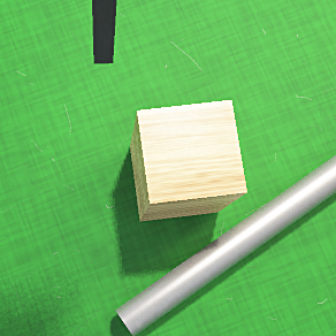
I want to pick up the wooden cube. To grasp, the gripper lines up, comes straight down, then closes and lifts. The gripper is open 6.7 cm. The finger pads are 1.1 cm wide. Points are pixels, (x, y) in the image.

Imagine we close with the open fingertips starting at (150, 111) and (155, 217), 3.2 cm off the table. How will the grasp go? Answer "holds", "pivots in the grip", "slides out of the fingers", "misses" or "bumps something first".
holds
